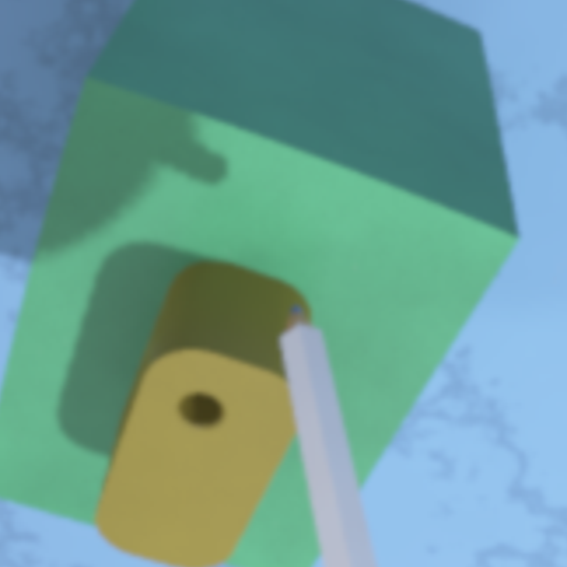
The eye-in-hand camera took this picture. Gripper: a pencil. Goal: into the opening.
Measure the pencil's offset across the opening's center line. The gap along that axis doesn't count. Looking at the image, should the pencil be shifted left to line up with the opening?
Yes
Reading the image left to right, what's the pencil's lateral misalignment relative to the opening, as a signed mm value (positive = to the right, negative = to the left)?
+12.9 mm
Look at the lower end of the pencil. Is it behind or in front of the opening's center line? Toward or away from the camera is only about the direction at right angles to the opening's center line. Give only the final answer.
in front
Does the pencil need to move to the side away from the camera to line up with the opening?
Yes
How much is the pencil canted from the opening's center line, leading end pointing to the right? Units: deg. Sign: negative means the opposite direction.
-11
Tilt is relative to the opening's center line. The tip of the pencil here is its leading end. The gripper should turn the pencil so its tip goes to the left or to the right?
So the tip goes to the right.
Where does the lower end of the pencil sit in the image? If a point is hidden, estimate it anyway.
(294,308)
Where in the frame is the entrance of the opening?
(200,411)
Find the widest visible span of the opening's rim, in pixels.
44 px
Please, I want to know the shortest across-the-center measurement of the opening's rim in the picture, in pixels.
33 px
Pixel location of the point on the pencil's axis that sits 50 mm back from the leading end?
(344,540)
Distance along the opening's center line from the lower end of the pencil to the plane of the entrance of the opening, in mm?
5.2 mm
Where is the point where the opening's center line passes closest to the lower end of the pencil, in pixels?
(196,430)
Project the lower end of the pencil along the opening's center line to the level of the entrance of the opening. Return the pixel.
(297,289)
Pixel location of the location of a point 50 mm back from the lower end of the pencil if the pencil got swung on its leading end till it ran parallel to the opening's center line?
(267,543)
